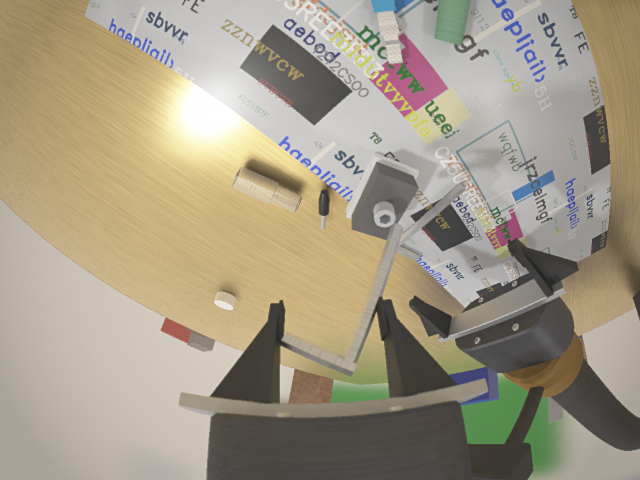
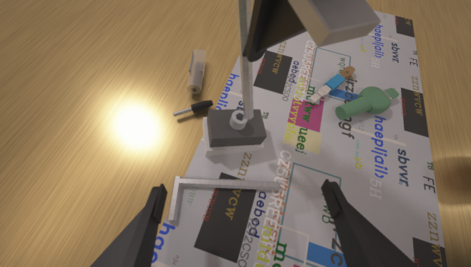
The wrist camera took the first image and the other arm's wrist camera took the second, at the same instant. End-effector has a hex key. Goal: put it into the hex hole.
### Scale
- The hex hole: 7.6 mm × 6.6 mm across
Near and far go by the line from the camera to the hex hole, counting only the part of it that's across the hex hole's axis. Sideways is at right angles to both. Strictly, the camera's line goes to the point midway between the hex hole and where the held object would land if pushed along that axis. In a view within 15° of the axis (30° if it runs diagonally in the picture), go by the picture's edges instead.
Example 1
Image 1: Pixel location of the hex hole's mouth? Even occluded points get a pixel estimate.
(385, 219)
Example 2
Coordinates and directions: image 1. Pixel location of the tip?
(397, 226)
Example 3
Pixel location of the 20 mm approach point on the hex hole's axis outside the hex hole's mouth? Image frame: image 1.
(388, 241)
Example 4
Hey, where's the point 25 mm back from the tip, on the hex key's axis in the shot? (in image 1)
(386, 260)
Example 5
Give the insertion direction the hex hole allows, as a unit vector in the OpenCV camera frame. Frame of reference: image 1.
[0.10, -0.66, 0.74]
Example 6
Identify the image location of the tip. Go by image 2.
(248, 116)
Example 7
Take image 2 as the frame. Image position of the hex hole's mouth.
(240, 116)
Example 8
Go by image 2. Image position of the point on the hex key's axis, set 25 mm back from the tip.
(247, 88)
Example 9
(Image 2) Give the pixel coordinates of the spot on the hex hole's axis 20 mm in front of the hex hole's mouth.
(247, 101)
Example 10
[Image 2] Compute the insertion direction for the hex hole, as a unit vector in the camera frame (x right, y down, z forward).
[-0.22, 0.47, 0.86]
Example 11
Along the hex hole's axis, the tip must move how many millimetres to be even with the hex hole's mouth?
8.5 mm
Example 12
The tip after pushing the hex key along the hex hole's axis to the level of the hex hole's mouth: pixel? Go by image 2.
(245, 122)
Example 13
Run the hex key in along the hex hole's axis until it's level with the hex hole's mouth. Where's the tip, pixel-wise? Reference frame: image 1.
(395, 217)
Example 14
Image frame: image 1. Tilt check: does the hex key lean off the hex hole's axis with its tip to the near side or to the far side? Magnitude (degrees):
4° to the near side
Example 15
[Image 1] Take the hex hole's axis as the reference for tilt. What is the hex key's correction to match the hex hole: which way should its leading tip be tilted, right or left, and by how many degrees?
Left, 21 degrees
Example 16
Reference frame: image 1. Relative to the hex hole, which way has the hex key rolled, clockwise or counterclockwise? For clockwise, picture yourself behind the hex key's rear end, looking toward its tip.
Counterclockwise
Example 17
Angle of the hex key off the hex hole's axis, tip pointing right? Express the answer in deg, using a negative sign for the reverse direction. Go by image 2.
21
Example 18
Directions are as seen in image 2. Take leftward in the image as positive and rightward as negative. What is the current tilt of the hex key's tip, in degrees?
-21°
